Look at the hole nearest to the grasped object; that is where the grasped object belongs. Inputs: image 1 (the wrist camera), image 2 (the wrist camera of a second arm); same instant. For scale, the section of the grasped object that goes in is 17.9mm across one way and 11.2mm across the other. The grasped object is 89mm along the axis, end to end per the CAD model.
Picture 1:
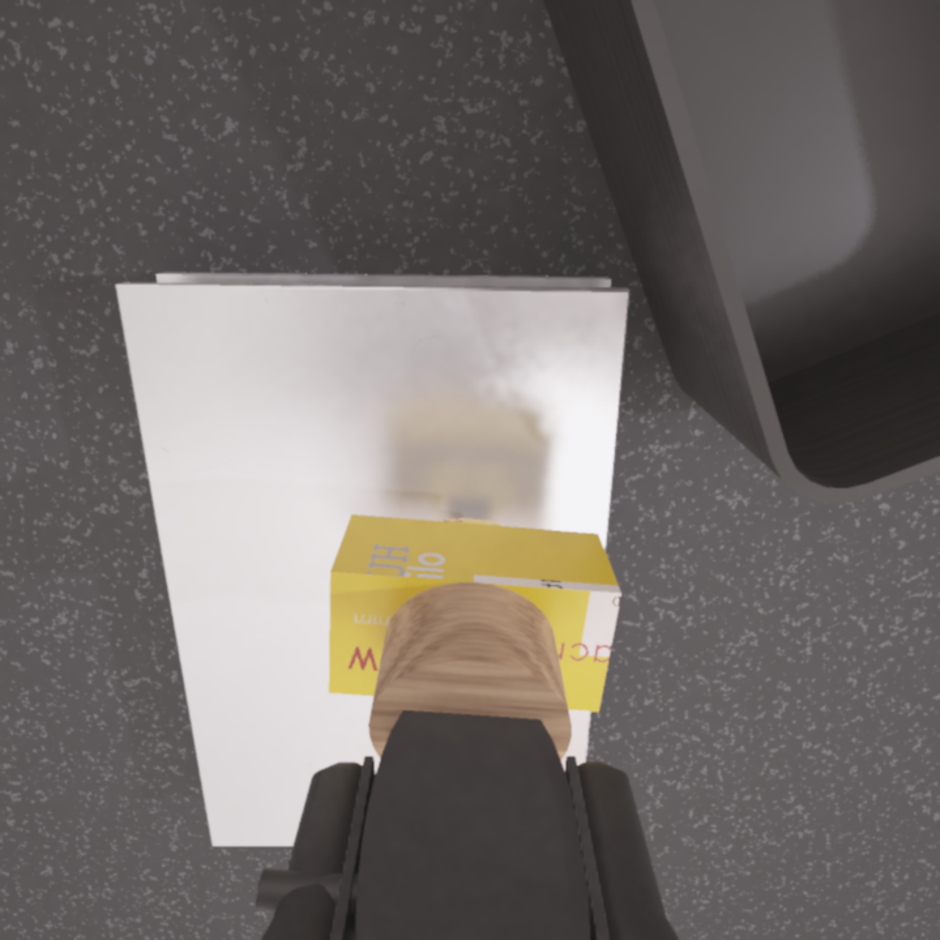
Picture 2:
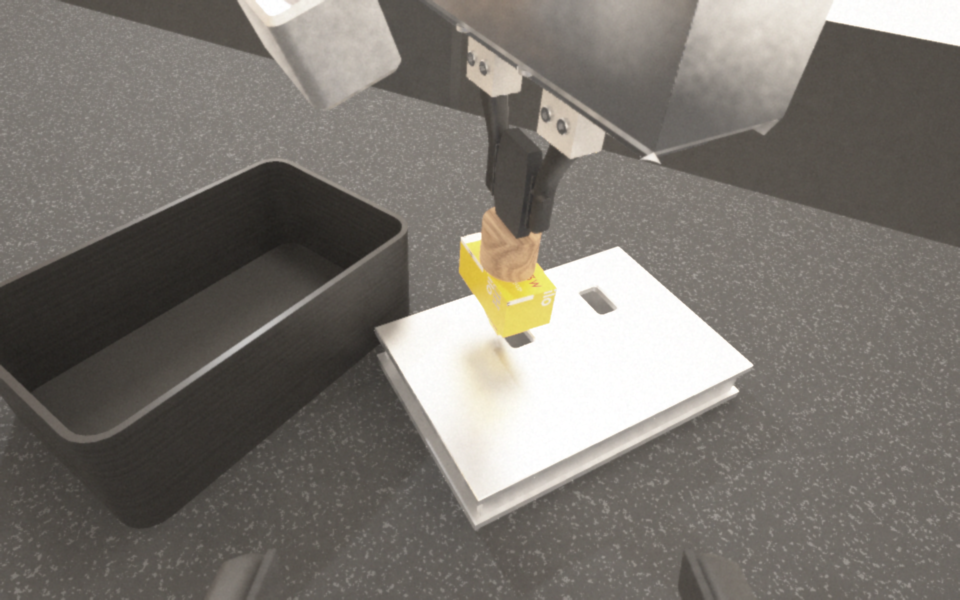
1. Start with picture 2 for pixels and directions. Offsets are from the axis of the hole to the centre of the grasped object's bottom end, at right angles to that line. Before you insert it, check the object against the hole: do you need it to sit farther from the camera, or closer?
Farther
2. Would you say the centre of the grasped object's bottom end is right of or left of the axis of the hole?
Left
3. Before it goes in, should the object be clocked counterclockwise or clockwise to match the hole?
counterclockwise
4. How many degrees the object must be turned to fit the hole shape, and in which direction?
4° counterclockwise
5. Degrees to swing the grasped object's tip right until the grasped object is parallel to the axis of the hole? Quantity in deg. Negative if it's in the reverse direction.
0
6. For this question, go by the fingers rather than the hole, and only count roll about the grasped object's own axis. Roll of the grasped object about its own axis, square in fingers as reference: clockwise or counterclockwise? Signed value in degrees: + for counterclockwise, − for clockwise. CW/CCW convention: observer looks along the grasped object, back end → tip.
-5
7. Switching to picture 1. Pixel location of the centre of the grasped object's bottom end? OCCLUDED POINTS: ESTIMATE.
(470, 531)
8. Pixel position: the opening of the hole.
(468, 555)
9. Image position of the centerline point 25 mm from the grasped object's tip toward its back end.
(470, 601)
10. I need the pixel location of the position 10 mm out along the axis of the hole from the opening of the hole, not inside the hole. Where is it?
(468, 580)
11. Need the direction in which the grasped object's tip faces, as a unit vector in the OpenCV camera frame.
[0.00, -0.37, 0.93]
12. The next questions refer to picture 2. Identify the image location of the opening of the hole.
(513, 330)
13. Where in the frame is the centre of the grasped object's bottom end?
(498, 327)
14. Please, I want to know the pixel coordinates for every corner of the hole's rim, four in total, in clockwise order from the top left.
(492, 321), (513, 313), (535, 339), (513, 348)
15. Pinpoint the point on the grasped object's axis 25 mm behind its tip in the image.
(504, 284)
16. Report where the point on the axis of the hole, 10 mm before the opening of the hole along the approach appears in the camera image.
(516, 314)
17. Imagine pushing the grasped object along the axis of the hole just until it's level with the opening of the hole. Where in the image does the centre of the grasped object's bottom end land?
(497, 335)
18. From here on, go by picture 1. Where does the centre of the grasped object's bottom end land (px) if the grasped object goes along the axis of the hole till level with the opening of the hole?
(470, 520)
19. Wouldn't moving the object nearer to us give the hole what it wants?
No
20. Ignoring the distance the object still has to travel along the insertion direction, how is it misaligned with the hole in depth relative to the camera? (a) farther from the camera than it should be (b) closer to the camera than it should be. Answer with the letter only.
b
